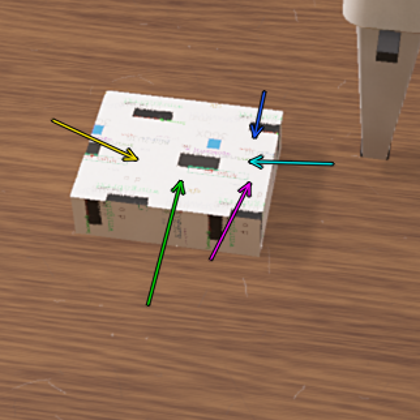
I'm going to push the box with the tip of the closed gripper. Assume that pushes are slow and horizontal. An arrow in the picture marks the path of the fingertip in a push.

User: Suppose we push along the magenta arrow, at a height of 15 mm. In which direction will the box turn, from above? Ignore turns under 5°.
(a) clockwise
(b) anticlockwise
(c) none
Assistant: b
